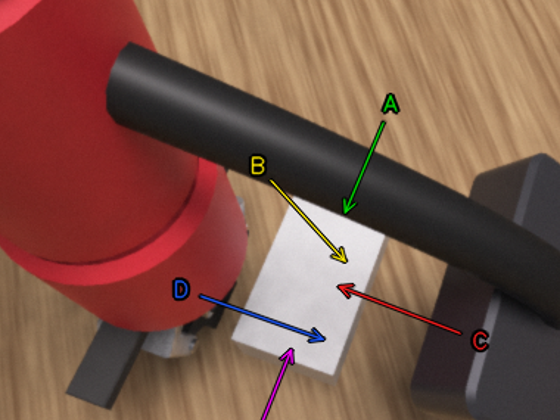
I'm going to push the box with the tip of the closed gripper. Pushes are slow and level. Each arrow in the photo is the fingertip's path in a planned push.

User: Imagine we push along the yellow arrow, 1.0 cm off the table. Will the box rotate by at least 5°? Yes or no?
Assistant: Yes
